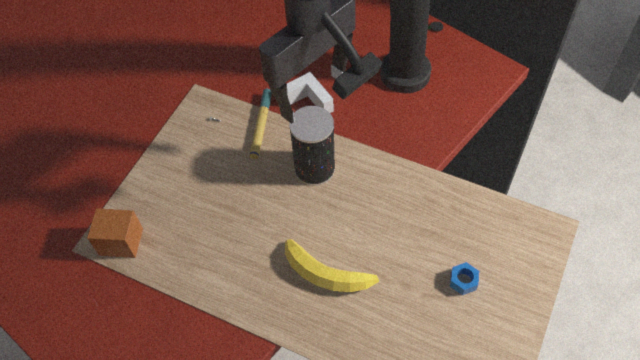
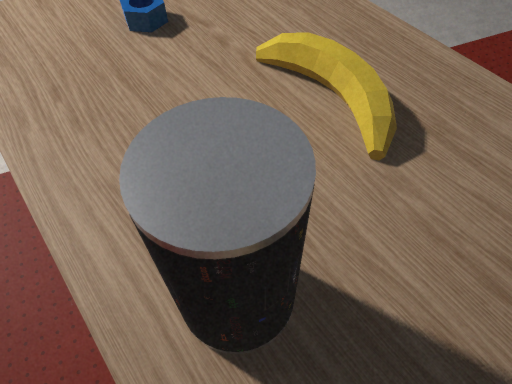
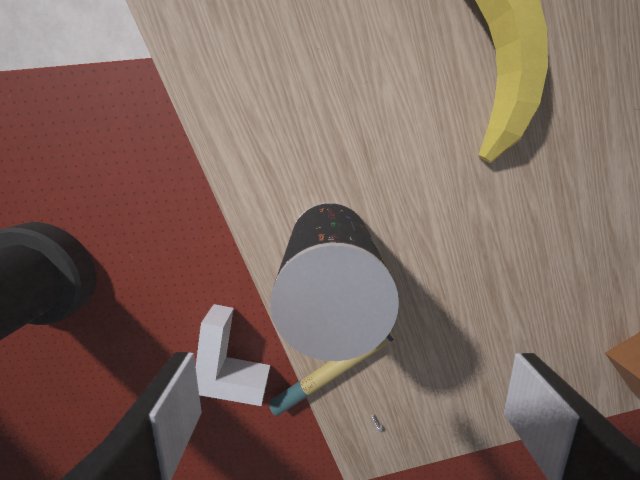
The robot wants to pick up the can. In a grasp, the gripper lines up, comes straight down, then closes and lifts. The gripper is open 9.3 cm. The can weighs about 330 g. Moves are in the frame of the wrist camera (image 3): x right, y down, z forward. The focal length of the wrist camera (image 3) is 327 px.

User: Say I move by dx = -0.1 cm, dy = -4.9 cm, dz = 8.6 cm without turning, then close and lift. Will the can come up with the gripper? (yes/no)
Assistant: no
